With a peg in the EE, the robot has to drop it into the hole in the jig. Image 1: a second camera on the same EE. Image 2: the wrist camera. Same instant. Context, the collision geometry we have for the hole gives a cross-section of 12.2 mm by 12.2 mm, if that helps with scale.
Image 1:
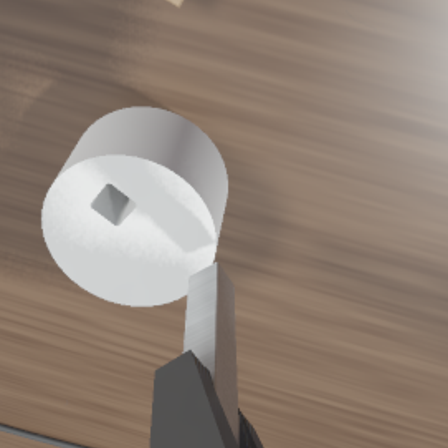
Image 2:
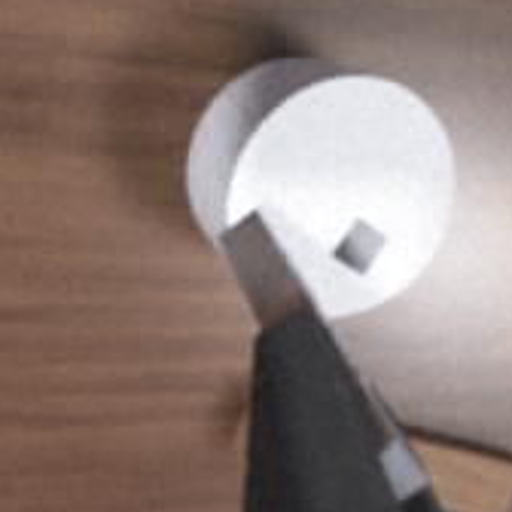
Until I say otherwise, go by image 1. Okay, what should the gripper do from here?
Swing the peg's tail end 4 degrees left and 8 degrees to the far side, pivoting on its leading end. Turn it 17 degrees counterclockwise, as seen from its tail end. Move the peg 38 mm left and 4 mm to the near side. Then slide it straight in.
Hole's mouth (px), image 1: (113,205)
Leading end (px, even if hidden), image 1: (211,280)
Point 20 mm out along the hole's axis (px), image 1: (97,240)
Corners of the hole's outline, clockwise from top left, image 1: (108,181), (138,204), (117,227), (88,205)
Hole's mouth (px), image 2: (360,246)
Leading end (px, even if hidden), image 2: (249,237)
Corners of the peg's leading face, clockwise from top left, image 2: (219,235), (254,208), (278,239), (243,264)
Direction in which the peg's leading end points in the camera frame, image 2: [-0.21, -0.47, 0.86]
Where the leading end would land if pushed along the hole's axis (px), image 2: (225,215)
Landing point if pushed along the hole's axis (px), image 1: (218,249)
